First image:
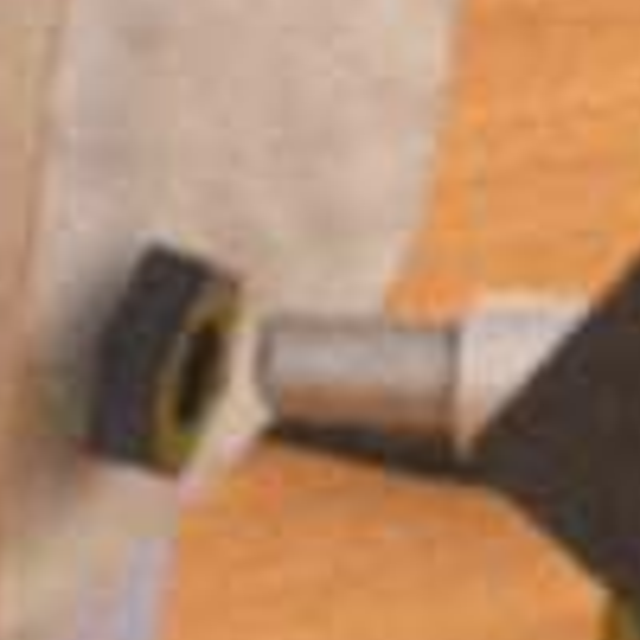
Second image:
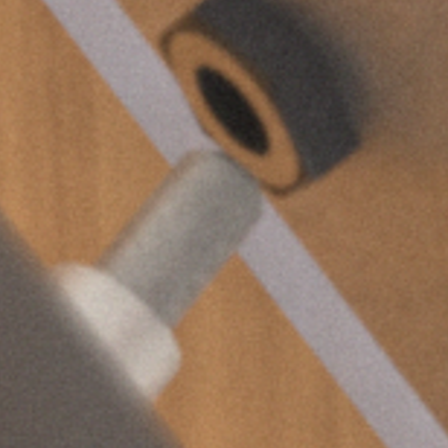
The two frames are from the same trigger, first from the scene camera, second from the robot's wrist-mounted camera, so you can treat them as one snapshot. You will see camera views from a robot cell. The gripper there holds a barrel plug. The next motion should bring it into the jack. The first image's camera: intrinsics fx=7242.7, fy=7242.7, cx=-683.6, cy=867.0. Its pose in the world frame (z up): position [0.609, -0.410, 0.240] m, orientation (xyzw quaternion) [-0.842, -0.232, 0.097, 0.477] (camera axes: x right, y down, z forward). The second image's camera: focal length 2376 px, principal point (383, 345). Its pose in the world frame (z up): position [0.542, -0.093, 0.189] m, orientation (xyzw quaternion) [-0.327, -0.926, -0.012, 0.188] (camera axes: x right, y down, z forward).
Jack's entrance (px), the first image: (196, 372)
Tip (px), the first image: (261, 361)
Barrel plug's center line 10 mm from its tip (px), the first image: (451, 373)
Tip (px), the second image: (231, 175)
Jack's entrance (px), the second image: (233, 110)
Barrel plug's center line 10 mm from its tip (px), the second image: (125, 306)
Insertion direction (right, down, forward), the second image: [0.72, -0.61, 0.34]
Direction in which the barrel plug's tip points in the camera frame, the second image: [0.53, -0.72, 0.44]
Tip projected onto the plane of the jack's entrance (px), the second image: (264, 149)
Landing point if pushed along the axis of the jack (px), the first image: (217, 348)

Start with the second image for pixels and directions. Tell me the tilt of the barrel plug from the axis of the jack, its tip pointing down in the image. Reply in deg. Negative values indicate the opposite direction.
-11

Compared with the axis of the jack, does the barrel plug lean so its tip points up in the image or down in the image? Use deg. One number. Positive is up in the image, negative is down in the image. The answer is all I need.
11

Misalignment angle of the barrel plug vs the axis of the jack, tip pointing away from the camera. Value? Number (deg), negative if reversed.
8

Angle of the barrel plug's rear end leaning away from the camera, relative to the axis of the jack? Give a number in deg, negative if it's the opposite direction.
-8

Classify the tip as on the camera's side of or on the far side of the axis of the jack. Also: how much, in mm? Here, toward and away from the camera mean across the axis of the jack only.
Camera's side, 0.1 mm
